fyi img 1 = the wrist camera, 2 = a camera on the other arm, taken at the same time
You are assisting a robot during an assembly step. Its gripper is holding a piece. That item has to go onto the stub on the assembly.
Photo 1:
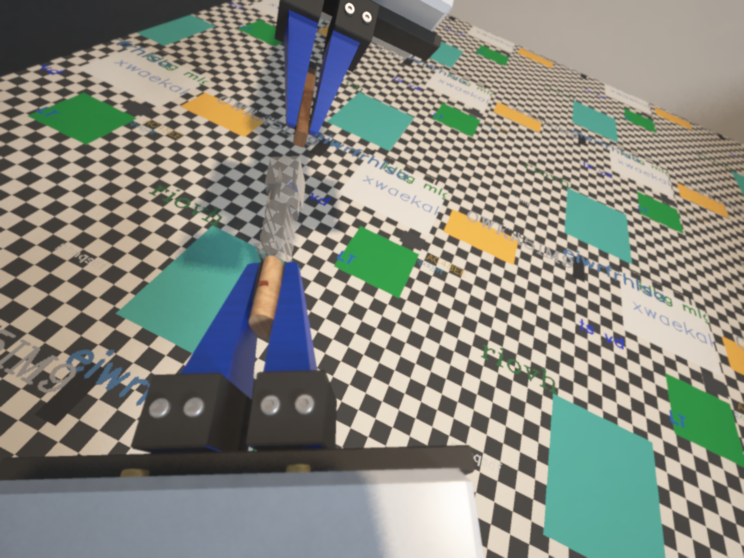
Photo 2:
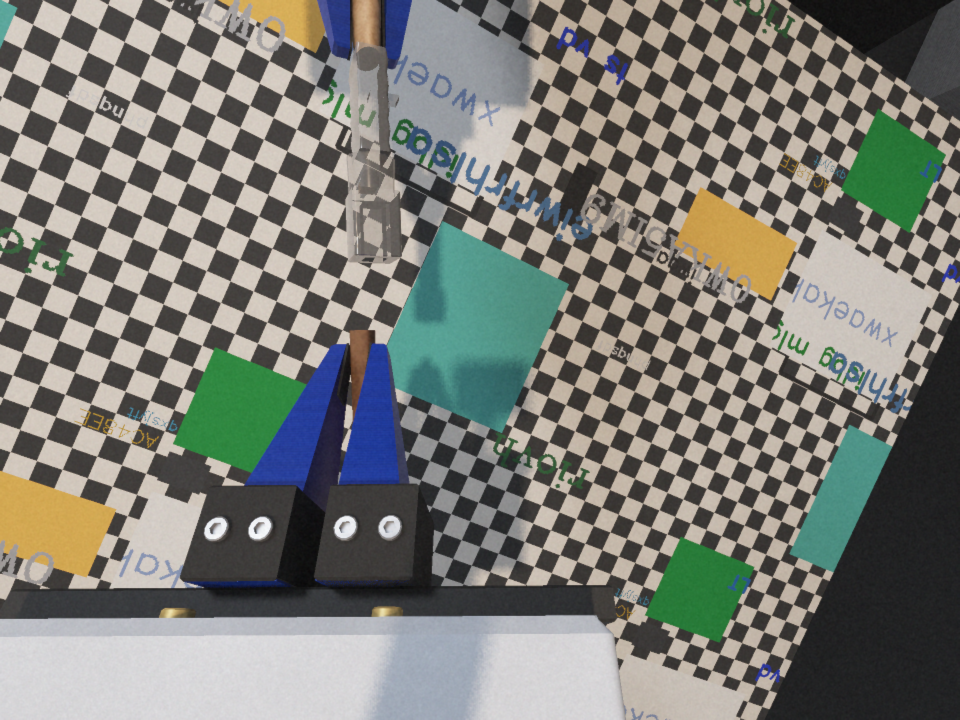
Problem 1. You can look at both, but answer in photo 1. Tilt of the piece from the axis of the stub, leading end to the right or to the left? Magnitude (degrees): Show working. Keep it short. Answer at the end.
Leading end at (288,171)
50 mm back along its center line: (275,261)
If it were straight, that would be at (274,263)
The difference has a component of 0.2 px to the right
At about 2.95 px/mm, that's 0.2 / 2.95 = 0.1 mm
Its rear end leans asin(0.1 / 50) = 0° that way
Final answer: 0°
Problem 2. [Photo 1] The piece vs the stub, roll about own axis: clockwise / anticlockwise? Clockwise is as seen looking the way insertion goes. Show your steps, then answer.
Across its leading end, its midline runs from (273,171) to (302,170)
Matched to the stub, that would run from (273,166) to (302,175)
So it's rolled about 24° anticlockwise
Final answer: anticlockwise
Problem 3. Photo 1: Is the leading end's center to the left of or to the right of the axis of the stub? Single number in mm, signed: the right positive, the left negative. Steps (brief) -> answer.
Leading end at (288,171), stub at (300,139)
Gap along the axis ≈ 19.4 mm
Pushed straight on, it lands at (292,143)
Its miss has a component of 7.3 px to the left
Scale that way ≈ 2.26 px/mm
Offset = 7.3 / 2.26 = 3.2 mm
Final answer: -3.2
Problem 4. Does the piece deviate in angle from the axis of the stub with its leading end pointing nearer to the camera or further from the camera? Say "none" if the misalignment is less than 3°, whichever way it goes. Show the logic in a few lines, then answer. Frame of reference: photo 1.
If it were straight, the piece would be seen about 39° from end-on
It's seen about 38° from end-on
Its rear end leans 39 - 38 = 1° nearer to the camera, so its leading end points further from the camera
Final answer: none
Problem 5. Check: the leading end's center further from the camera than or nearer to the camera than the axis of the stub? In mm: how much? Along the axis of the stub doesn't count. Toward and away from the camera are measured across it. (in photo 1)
further, 3.4 mm
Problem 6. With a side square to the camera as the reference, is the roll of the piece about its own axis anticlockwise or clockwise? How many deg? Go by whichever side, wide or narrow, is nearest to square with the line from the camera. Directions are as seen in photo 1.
anticlockwise, 19°
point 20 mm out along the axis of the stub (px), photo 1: (296,167)
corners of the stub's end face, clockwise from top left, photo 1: (296,129), (308,134), (304,148), (292,144)
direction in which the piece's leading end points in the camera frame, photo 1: [-0.04, -0.82, 0.58]
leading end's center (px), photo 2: (374,259)
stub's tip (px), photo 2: (362,330)
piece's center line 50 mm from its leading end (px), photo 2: (367,69)
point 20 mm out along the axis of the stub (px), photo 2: (360,255)
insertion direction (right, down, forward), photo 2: [0.01, 1.00, 0.07]
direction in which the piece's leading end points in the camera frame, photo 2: [0.01, 1.00, 0.09]
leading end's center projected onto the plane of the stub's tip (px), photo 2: (376,330)
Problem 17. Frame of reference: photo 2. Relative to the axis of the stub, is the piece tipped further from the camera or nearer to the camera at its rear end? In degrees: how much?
nearer, 1°
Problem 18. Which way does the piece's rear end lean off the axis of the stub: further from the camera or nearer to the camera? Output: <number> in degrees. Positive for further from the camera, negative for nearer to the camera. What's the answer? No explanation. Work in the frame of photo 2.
-1
